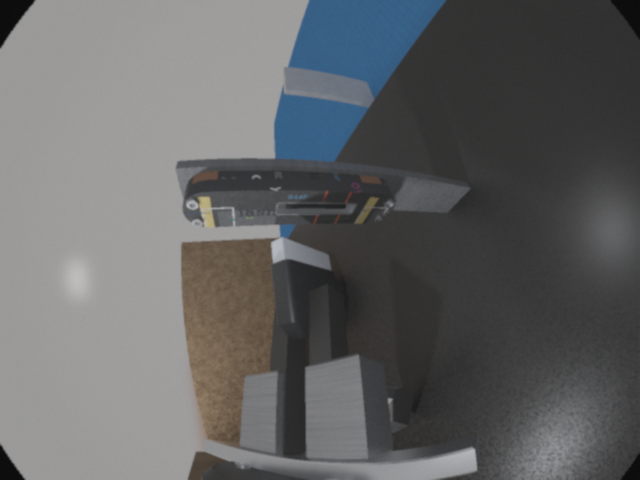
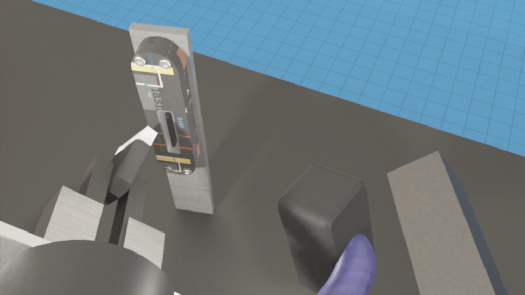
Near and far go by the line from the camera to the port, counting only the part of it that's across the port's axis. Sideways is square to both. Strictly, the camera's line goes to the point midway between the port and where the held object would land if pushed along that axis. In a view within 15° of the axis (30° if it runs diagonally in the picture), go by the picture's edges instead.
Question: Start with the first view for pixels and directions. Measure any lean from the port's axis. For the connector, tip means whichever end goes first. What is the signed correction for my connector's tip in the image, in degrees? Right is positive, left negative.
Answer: -3°
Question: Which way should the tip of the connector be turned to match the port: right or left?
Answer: Left
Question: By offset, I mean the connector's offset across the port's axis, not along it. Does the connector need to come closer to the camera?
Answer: Yes.
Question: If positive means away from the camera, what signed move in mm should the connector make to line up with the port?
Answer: -10.1 mm
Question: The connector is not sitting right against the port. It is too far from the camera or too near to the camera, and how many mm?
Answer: Too far from the camera, by 10.1 mm.
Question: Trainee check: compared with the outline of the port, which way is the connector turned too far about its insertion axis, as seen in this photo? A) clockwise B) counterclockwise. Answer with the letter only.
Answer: A
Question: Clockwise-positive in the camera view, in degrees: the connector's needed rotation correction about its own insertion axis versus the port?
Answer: -40°
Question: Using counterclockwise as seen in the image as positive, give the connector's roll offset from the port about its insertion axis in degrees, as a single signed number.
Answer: -40
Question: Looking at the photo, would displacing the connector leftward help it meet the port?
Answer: No
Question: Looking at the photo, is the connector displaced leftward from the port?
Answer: Yes
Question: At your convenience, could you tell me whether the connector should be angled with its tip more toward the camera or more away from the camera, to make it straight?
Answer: Away
